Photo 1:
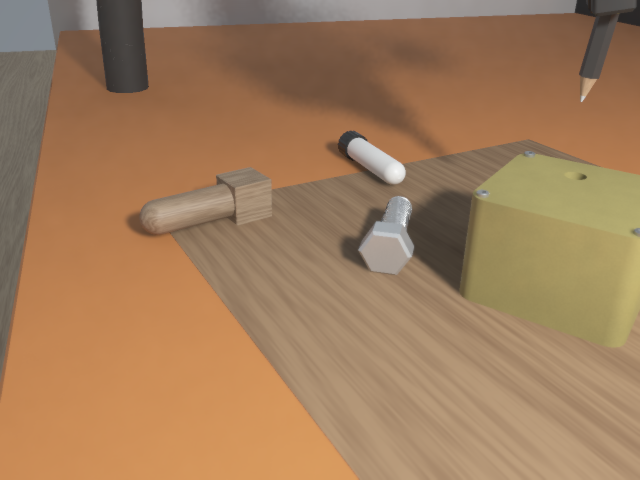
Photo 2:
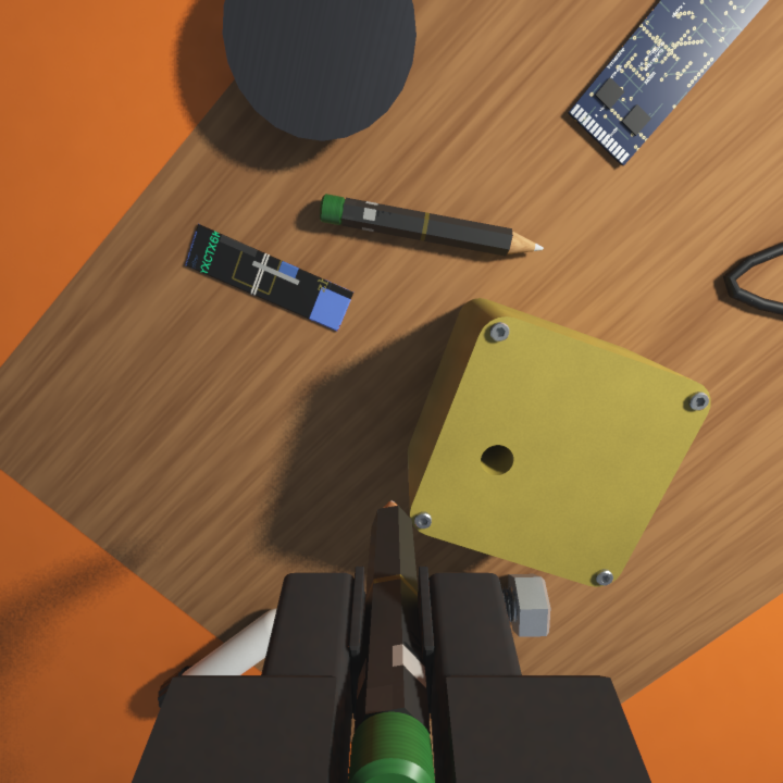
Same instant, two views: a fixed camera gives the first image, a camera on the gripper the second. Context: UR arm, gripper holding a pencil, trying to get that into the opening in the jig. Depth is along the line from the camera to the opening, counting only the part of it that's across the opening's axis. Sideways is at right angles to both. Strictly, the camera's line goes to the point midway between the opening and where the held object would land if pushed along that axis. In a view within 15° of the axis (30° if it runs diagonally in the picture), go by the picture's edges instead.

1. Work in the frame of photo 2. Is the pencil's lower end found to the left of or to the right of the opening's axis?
Left

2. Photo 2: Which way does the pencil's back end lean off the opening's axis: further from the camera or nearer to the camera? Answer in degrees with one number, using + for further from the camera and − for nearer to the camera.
-5

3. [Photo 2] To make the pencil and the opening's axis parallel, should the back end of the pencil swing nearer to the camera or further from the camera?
Further

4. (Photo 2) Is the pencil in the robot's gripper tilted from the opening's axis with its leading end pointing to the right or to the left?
Left

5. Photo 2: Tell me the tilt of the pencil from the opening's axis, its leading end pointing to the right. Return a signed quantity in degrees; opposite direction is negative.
-2

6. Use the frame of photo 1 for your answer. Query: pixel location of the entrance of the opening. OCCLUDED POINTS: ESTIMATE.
(575, 175)

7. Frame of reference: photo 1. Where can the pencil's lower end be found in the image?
(581, 101)

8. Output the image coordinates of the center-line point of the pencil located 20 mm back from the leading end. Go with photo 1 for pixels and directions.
(592, 64)

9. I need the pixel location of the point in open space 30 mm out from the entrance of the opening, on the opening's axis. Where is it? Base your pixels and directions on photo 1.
(587, 118)

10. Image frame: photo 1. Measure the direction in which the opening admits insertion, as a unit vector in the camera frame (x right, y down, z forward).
[-0.02, 0.89, 0.46]

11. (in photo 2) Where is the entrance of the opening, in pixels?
(497, 460)

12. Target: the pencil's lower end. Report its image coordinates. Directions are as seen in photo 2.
(391, 502)

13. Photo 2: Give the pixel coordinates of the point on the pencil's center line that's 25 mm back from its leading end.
(391, 545)

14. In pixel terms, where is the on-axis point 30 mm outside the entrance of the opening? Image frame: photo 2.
(516, 503)

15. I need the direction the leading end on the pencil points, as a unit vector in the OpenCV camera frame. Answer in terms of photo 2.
[0.00, -0.19, 0.98]

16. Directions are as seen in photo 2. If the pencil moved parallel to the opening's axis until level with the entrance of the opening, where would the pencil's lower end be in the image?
(392, 459)

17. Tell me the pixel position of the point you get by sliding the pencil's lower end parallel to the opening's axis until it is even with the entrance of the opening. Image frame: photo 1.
(570, 153)
